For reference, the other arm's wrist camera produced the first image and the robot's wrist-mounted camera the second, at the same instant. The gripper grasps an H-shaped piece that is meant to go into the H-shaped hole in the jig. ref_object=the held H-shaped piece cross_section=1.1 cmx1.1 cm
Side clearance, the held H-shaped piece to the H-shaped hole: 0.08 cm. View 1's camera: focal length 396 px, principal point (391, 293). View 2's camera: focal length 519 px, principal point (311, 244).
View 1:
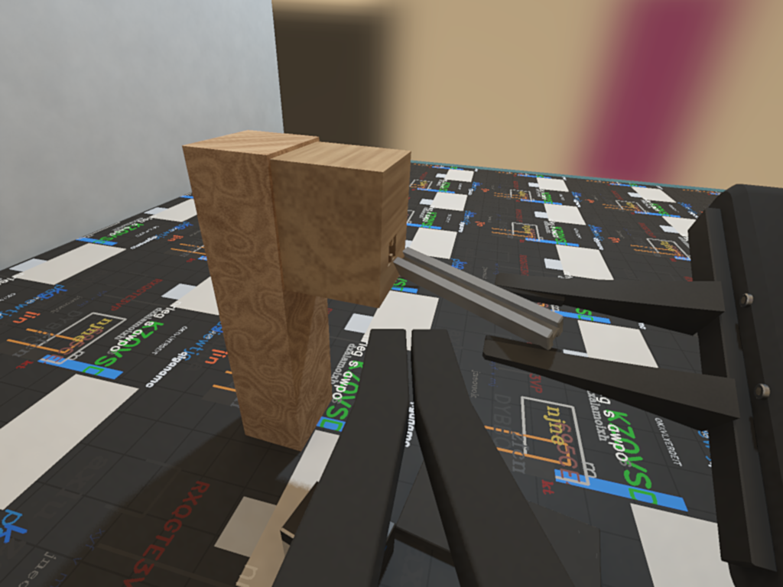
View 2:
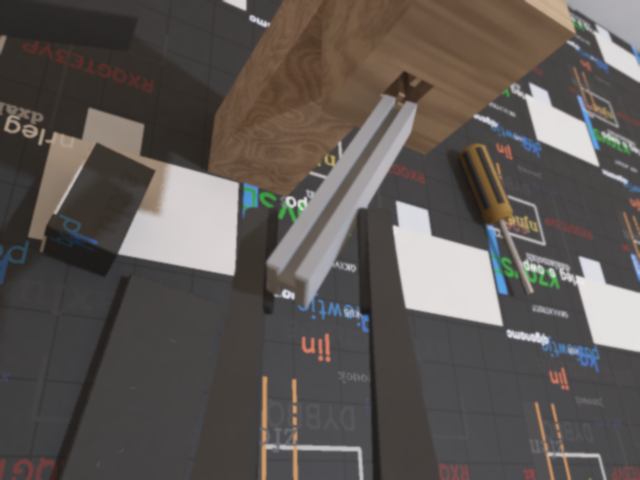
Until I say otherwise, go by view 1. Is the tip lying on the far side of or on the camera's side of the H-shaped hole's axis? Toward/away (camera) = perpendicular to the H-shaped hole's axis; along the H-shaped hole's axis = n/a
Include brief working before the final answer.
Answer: View 1: tip at (402, 260), H-shaped hole at (392, 250)
View 2: tip at (398, 112), H-shaped hole at (406, 90)
Let g be the gap along the axis, d the offset away from view 1's camera, and s the offset downward in view 1
s ≈ 4.5 mm
In view 1 it looks 5.9 mm out along the axis: 0.97 g + 0.24 d = 5.9
In view 2 it looks 6.6 mm out along the axis: 0.72 g + 0.65 d + 0.25 s = 6.6
Solving: g = 5.5 mm, d = 2.3 mm
Final answer: far side

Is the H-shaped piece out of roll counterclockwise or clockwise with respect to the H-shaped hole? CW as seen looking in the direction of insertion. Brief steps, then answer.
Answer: Across its tip, its midline runs from (396, 267) to (408, 254)
Matched to the H-shaped hole, that would run from (395, 263) to (409, 258)
So it's rolled about 30° counterclockwise
Final answer: counterclockwise

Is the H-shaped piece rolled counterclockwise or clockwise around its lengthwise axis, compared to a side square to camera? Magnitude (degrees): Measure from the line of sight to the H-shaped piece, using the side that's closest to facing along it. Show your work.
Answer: Across its tip, its midline runs from (396, 267) to (408, 254)
Square to the camera, that would run from (398, 269) to (406, 251)
So it's rolled about 26° clockwise
Final answer: clockwise, 26°

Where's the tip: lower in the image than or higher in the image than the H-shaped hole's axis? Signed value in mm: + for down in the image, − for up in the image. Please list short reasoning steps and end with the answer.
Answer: Tip at (402, 260), H-shaped hole at (392, 250)
Gap along the axis ≈ 5.6 mm
Pushed straight in, it lands at (391, 259)
Its miss has a component of 9.0 px down in the image
Scale that way ≈ 2.01 px/mm
Offset = 9.0 / 2.01 = 4.5 mm
Final answer: 4.5

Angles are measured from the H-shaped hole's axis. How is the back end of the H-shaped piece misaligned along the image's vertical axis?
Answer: Tilted down

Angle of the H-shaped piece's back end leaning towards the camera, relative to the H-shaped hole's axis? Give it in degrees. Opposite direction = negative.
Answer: 26

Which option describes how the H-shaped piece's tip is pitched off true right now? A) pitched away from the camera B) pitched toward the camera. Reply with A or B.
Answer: A
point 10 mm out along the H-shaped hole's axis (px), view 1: (411, 253)
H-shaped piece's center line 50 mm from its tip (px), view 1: (487, 301)
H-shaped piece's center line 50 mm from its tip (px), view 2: (338, 206)
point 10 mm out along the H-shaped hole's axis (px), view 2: (409, 114)
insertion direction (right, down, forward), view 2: [0.01, -0.88, 0.47]
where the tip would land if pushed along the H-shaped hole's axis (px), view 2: (397, 100)
